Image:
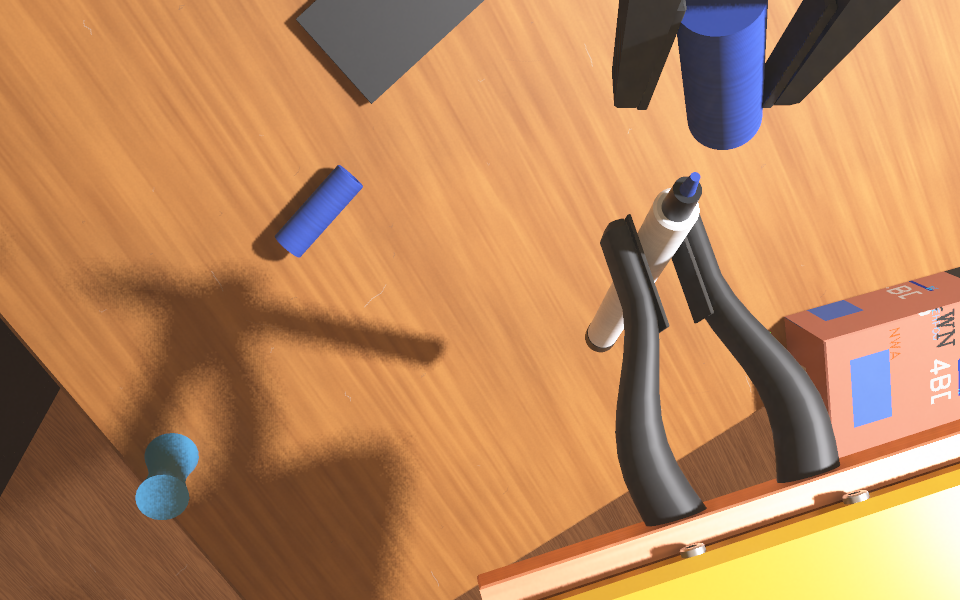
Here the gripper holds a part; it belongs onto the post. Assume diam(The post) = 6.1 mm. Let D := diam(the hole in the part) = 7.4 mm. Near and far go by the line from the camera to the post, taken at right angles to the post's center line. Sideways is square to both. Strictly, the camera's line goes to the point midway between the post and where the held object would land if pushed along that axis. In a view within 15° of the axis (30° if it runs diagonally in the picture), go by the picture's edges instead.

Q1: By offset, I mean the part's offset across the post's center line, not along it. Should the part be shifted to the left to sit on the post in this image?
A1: No
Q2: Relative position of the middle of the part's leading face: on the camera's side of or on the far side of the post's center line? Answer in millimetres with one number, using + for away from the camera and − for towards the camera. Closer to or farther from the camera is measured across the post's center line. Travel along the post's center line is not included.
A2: -1.5
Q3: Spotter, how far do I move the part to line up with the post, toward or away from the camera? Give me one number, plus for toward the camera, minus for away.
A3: -1.5 mm
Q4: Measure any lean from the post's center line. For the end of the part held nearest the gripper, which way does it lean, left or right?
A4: left
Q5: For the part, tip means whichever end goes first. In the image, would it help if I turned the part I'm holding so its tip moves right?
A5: No
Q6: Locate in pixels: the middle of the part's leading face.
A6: (724, 117)
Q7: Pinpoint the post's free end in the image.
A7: (695, 176)
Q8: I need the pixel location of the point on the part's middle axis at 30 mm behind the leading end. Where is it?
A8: (720, 7)
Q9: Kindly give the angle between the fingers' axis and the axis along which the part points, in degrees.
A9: 16 deg
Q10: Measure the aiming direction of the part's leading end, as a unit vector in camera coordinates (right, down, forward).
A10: [0.27, 0.27, 0.93]
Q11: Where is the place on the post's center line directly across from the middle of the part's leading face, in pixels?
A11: (733, 112)
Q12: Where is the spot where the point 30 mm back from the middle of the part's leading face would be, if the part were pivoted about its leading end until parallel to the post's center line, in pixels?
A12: (790, 3)
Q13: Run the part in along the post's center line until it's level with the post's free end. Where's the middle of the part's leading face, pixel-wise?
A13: (687, 181)
